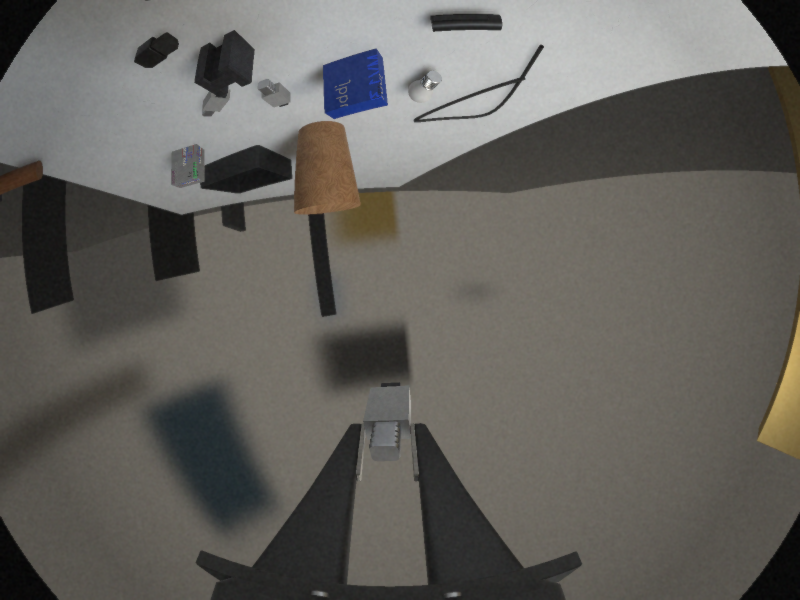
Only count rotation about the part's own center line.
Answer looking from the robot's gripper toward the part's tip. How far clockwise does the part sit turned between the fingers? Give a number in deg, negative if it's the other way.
-5.8

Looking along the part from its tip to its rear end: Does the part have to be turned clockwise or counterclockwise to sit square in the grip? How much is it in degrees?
Counterclockwise, 5.8°
